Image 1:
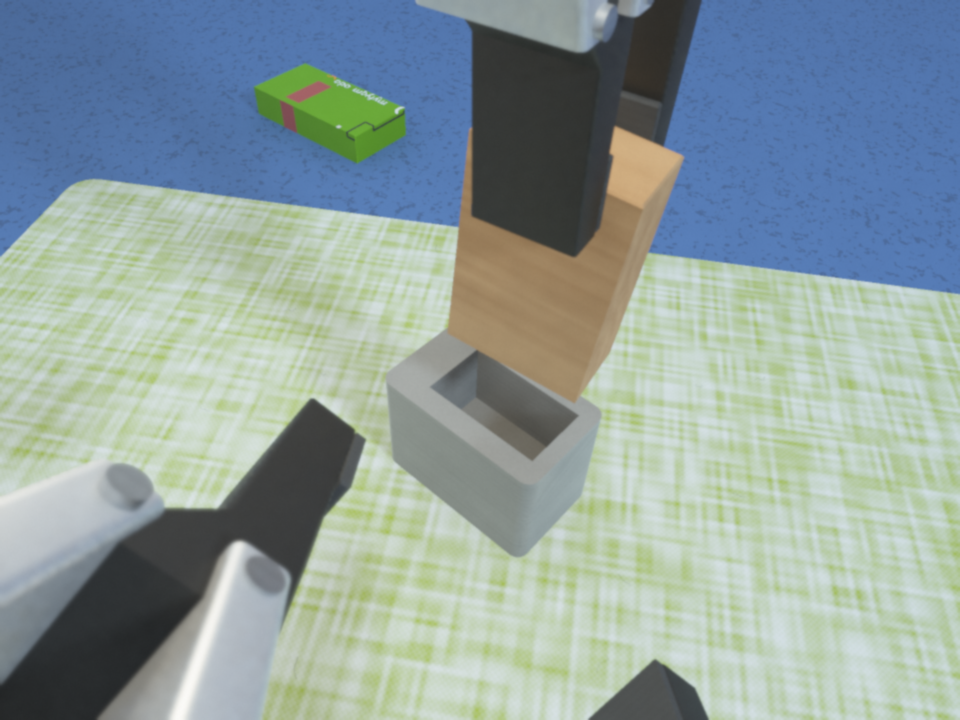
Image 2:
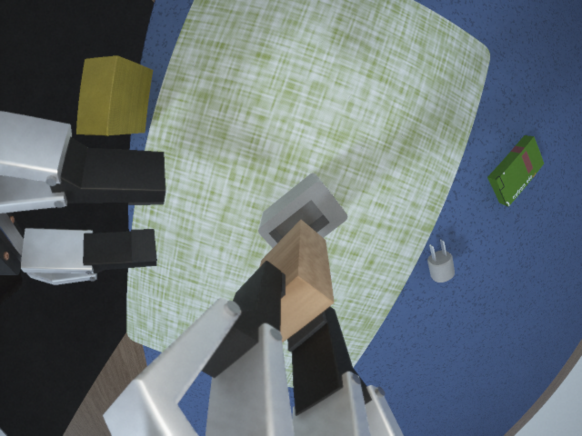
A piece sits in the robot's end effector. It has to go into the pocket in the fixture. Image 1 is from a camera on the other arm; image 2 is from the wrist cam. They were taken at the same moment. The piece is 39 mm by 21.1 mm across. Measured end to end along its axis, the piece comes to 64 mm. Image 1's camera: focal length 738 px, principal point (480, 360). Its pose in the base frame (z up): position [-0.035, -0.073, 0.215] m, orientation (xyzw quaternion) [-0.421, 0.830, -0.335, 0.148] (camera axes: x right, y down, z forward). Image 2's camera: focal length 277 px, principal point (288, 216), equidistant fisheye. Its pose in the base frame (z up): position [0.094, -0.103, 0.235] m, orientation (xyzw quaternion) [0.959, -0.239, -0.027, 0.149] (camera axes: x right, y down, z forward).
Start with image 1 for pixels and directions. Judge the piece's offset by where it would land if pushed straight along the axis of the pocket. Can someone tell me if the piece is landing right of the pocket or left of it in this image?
It's landing right of it.
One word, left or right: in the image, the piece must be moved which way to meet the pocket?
left
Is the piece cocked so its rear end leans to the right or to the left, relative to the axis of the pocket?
right
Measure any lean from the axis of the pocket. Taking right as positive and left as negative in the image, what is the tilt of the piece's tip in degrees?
-4°
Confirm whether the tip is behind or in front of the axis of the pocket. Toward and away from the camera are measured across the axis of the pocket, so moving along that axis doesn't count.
in front
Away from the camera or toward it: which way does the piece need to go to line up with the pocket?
away
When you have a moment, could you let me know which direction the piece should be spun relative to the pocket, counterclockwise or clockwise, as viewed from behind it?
Clockwise
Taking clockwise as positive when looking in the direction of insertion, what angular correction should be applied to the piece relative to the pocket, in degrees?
10°
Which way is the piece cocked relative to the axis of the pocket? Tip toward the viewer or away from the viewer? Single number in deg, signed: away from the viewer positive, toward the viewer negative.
3
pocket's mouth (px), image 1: (503, 401)
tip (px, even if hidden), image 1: (528, 344)
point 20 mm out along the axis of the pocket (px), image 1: (507, 356)
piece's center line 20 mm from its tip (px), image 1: (541, 292)
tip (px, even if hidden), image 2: (292, 250)
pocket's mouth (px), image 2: (299, 228)
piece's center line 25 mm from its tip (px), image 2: (290, 270)
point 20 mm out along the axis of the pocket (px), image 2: (300, 238)
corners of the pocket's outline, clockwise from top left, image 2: (268, 233), (311, 199), (330, 222), (287, 254)
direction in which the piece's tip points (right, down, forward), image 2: [0.06, -0.35, 0.93]
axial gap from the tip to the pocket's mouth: 0.030 m
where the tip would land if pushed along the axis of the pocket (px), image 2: (291, 233)
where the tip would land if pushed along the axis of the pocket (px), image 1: (520, 414)
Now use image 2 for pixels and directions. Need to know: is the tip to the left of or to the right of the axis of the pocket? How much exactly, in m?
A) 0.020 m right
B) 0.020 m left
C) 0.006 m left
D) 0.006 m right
C
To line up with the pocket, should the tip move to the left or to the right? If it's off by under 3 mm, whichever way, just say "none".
right
